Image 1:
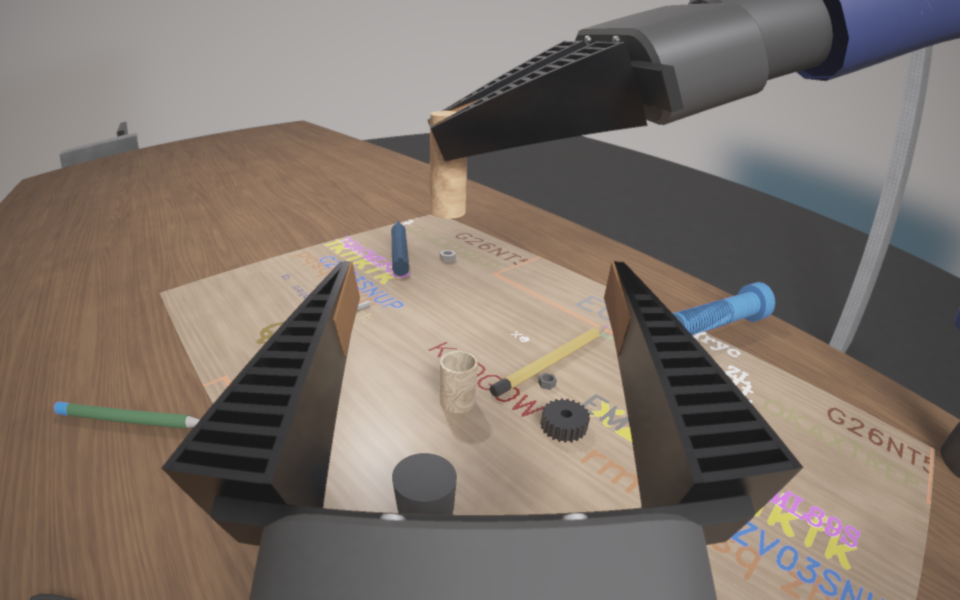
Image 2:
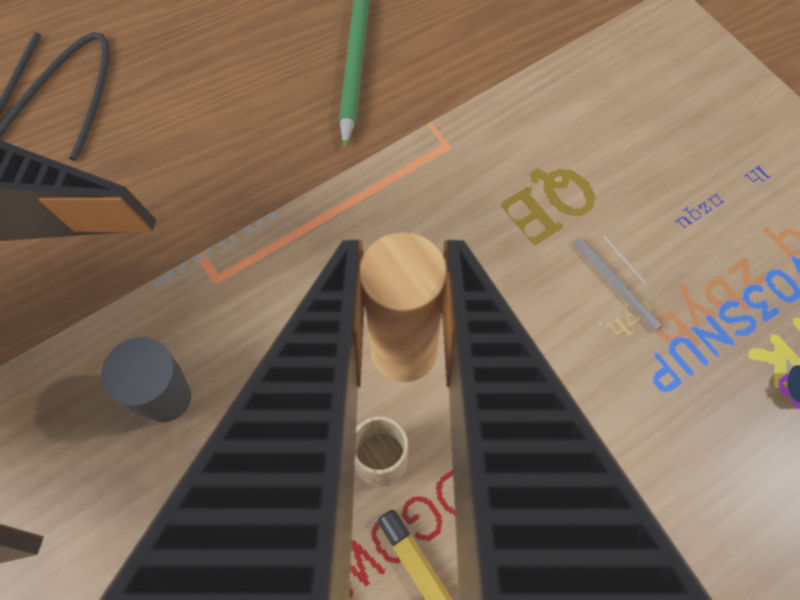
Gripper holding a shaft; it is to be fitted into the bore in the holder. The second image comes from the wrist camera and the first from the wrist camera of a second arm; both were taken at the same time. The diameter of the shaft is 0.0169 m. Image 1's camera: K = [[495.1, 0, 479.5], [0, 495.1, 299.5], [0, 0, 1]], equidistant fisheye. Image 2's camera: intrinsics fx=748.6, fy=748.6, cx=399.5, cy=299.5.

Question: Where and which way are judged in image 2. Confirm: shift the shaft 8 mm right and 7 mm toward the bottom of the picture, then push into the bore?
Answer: Not yet. That move goes the wrong way. Shift the shaft 8 mm left and 7 mm toward the bottom of the picture. Then slide it straight in.
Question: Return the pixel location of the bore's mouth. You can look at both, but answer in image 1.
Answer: [458, 361]
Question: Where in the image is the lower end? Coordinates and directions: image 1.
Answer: [447, 212]
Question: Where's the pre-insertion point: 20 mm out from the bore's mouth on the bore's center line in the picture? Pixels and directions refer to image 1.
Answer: [459, 329]
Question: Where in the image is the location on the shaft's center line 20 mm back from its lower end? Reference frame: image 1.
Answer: [448, 171]
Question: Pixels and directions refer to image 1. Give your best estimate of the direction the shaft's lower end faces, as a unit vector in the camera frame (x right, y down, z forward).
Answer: [-0.04, 0.87, 0.49]
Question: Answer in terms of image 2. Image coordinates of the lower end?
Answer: [404, 350]
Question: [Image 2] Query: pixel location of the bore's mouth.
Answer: [379, 444]
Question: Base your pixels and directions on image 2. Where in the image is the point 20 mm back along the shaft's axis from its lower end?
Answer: [403, 321]
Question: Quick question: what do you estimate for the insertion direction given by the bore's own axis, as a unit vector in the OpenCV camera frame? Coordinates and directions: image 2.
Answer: [0.00, 0.39, 0.92]
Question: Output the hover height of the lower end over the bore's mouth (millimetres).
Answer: 80
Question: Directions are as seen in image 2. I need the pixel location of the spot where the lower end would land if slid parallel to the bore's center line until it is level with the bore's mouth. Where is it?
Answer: [403, 425]
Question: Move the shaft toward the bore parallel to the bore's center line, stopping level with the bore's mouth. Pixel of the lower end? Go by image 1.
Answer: [444, 353]
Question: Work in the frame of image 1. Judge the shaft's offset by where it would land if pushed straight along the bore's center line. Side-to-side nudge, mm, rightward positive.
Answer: 8 mm
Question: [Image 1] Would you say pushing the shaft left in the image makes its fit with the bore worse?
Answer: Yes
